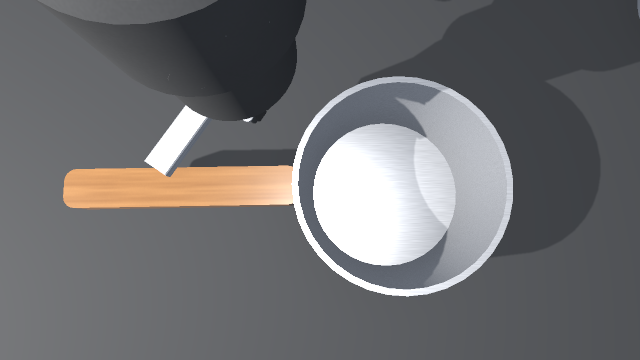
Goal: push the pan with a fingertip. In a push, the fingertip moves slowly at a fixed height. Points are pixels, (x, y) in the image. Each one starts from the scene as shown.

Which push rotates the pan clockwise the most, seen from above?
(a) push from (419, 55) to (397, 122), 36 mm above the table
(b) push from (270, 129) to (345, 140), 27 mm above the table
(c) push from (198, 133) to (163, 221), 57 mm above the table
(b)

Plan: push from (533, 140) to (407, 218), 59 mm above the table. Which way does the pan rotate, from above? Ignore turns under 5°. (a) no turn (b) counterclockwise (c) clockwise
c

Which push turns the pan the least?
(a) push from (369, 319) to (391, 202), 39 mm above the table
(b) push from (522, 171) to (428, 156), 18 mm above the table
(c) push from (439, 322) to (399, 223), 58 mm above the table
(c)
